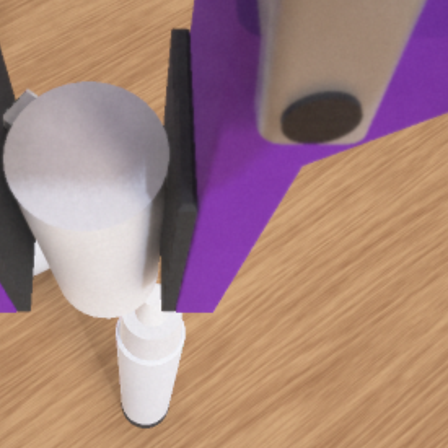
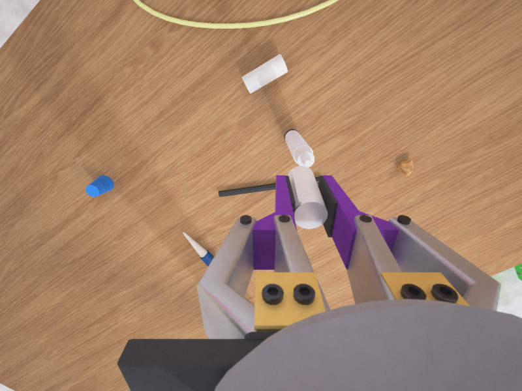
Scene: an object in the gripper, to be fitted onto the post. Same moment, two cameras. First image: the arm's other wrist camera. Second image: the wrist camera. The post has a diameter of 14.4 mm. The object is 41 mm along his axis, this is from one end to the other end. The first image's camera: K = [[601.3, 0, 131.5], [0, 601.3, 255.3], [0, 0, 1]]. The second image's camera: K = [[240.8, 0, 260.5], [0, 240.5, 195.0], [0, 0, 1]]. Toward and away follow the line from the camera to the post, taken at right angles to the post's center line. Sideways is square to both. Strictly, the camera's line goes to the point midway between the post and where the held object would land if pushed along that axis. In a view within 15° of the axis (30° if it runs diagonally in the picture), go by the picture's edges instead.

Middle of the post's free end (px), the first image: x=153, y=295
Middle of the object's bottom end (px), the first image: x=107, y=268
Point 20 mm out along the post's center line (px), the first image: x=156, y=251
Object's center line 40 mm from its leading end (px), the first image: x=87, y=159
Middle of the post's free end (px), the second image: x=308, y=163
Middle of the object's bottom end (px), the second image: x=300, y=177
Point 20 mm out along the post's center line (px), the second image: x=313, y=172
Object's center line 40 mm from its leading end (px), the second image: x=310, y=214
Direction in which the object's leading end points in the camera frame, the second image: [0.01, -0.53, 0.85]
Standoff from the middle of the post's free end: 20.8 mm
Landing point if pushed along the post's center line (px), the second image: x=296, y=167
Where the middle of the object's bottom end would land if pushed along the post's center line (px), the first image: x=111, y=312
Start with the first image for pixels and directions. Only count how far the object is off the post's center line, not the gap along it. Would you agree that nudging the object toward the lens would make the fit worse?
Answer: Yes
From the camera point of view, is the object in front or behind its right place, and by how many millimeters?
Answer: In front, 3.5 mm
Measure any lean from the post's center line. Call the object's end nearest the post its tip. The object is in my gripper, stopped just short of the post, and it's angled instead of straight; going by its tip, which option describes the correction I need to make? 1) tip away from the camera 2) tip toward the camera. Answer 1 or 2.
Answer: 2
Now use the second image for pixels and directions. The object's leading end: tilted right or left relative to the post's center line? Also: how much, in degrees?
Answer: Right, 4 deg
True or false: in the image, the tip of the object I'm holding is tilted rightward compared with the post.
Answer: True
